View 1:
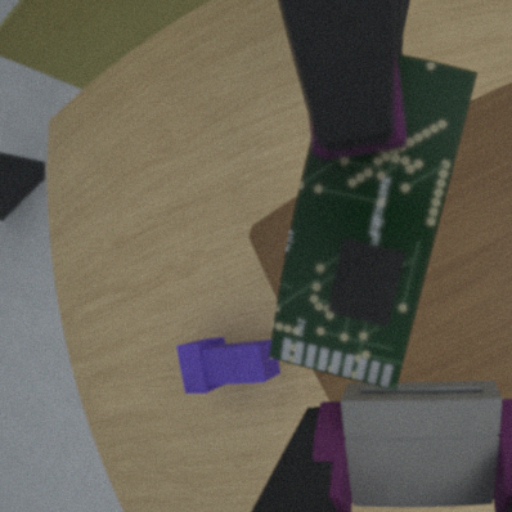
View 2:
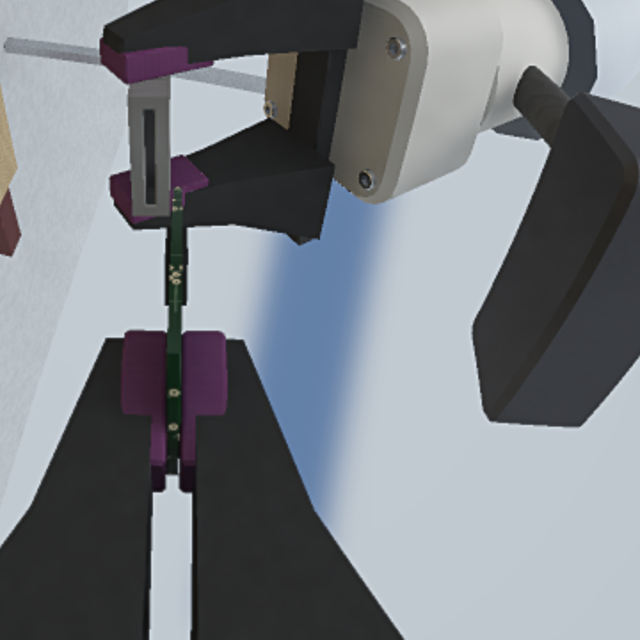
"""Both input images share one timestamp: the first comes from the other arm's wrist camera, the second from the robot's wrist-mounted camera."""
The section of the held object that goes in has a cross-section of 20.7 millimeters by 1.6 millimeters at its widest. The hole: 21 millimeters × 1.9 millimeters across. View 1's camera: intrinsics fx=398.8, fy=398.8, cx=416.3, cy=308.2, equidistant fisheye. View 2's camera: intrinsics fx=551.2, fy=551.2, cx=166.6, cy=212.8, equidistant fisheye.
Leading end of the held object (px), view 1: (332, 372)
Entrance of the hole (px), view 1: (421, 390)
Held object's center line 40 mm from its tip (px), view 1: (391, 112)
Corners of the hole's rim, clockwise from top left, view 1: (360, 388), (481, 387), (483, 391), (359, 393)
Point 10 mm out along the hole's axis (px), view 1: (420, 335)
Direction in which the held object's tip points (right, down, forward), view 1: [-0.24, 0.94, 0.22]
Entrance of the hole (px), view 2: (149, 160)
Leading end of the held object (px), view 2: (177, 237)
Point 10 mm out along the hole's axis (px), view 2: (147, 192)
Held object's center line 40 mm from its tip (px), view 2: (174, 371)
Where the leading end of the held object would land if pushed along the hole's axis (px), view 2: (177, 218)
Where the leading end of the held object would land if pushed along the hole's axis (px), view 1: (335, 404)
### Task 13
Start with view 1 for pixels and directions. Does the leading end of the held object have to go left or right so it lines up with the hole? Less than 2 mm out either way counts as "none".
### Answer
Right
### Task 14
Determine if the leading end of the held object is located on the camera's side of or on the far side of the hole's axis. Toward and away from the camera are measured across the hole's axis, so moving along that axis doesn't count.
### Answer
Camera's side
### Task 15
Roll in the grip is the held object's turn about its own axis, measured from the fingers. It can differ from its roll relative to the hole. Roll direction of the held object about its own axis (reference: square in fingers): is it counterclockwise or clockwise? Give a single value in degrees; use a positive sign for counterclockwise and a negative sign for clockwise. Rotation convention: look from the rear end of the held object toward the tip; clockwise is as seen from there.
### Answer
0
